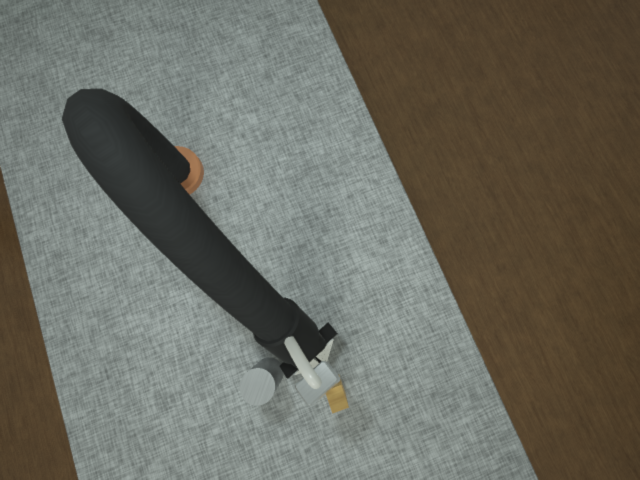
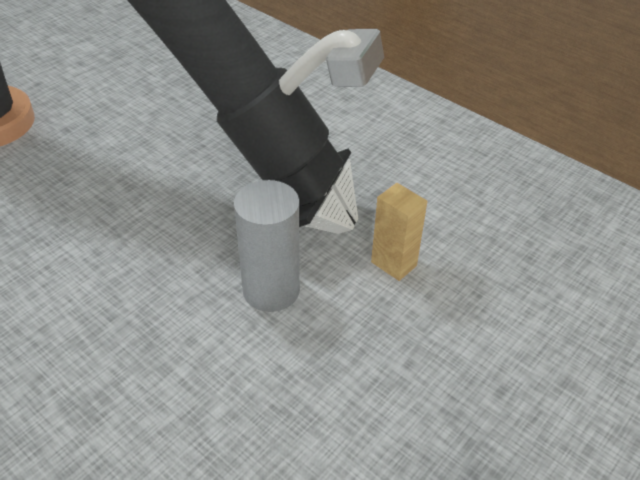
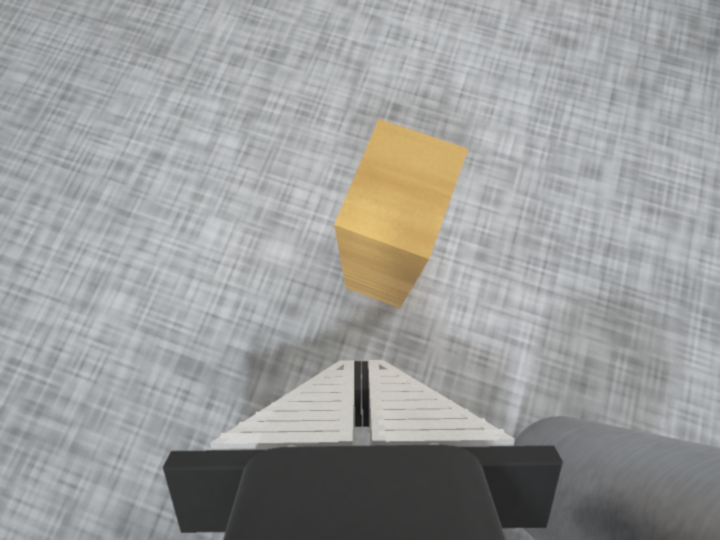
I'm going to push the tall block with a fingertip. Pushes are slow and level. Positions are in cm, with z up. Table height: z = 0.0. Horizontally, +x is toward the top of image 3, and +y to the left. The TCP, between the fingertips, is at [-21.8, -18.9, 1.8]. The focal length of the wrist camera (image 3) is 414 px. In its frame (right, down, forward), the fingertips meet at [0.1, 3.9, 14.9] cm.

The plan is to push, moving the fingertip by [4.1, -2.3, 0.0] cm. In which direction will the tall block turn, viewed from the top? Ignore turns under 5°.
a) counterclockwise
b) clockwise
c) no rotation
a
